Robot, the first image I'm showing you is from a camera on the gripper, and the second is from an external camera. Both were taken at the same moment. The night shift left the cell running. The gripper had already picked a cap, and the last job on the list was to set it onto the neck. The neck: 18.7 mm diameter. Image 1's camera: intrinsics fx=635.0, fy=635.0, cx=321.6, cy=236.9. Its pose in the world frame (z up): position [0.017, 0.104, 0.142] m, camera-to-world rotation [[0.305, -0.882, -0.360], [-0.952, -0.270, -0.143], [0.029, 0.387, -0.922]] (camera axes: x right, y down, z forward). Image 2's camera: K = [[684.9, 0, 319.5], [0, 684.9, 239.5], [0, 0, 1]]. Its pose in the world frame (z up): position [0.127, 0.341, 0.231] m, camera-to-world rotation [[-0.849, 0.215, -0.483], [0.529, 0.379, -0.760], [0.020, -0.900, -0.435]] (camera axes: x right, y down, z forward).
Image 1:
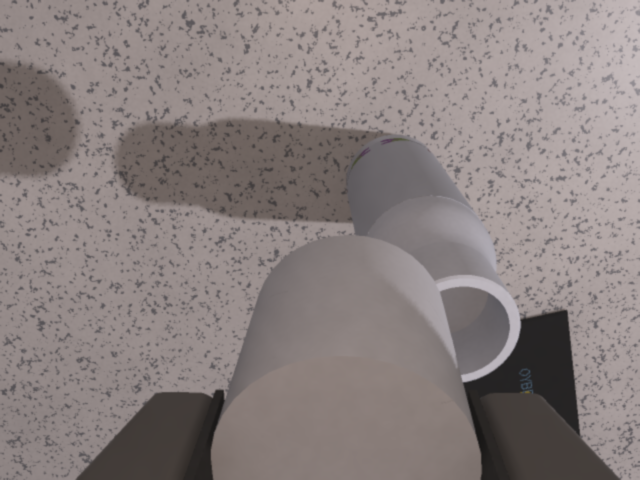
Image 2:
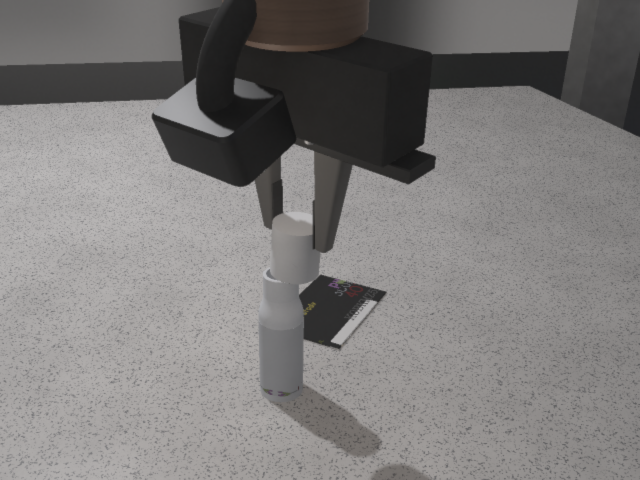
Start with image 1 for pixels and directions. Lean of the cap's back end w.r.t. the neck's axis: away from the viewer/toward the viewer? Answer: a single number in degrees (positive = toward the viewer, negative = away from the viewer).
+1.8

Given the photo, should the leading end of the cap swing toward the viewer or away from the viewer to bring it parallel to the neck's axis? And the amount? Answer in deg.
Toward, 1.8°

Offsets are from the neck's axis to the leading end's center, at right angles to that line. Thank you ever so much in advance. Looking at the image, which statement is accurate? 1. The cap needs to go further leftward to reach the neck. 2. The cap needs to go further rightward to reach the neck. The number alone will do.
2

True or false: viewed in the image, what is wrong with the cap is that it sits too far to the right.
False

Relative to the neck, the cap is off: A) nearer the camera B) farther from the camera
A

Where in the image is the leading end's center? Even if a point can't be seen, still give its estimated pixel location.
(349, 321)

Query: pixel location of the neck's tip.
(458, 332)

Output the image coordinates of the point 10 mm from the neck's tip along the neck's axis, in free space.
(475, 371)

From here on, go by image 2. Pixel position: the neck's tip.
(280, 273)

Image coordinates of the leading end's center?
(294, 271)

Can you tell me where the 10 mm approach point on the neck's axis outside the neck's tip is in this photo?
(280, 256)

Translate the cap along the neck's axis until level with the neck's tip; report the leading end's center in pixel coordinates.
(294, 290)

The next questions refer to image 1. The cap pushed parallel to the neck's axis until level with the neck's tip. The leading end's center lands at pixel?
(344, 282)

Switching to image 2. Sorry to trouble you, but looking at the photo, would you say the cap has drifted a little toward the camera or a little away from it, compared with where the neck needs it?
toward

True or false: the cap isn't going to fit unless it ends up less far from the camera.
False
